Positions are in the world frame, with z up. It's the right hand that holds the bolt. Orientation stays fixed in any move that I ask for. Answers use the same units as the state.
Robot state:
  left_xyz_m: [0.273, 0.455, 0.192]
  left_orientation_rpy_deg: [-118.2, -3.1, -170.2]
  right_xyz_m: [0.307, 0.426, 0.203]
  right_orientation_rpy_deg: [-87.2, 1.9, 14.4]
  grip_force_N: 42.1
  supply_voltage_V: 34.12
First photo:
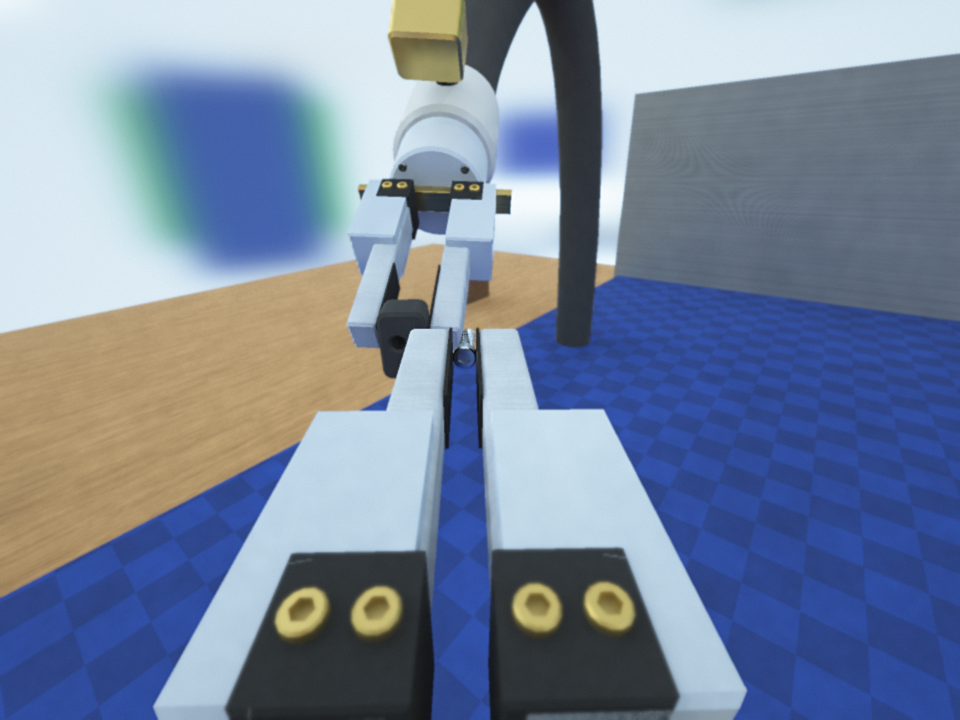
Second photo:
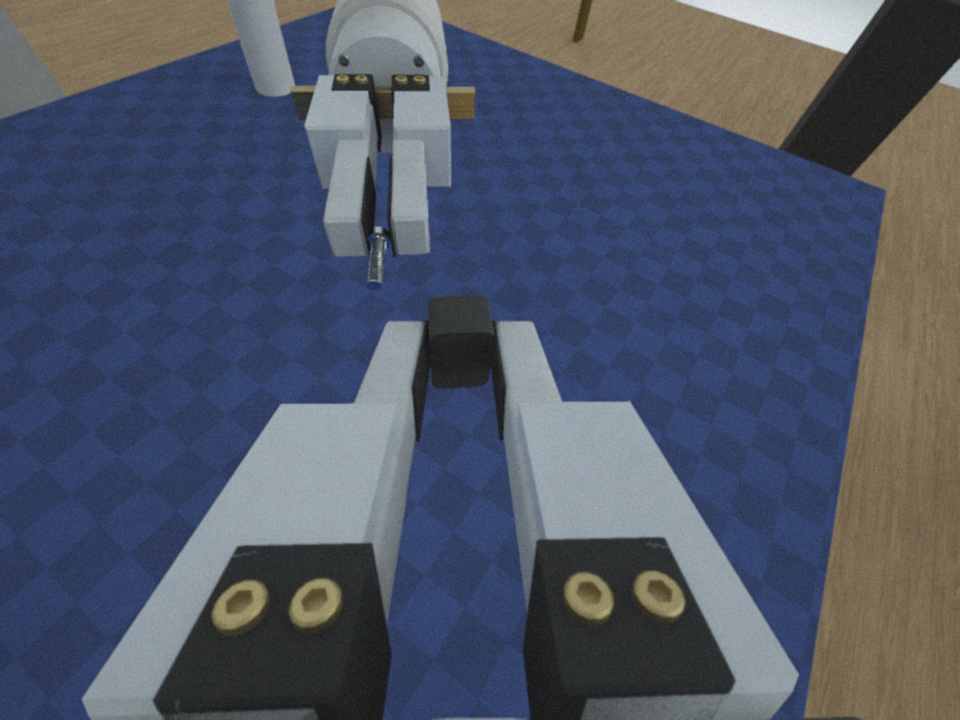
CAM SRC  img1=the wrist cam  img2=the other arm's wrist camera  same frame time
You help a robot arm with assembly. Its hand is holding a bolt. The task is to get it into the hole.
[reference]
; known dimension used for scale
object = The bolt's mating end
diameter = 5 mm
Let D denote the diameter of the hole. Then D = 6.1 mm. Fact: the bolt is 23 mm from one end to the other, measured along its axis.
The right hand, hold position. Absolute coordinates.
[0.307, 0.426, 0.203]
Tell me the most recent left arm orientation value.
[-118.2, -3.1, -170.2]
